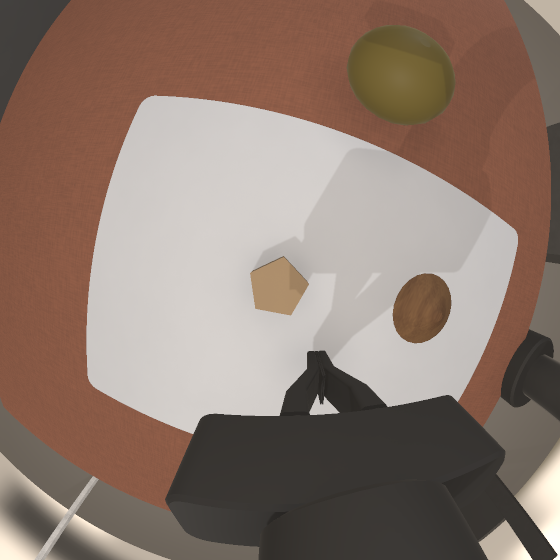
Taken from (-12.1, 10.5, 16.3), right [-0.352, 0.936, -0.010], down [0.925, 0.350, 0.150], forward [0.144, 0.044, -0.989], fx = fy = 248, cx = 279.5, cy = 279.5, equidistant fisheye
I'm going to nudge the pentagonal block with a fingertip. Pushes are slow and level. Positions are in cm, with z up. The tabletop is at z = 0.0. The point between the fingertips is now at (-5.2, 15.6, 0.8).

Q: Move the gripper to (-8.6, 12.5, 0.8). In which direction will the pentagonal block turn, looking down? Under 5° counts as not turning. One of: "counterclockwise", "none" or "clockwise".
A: none
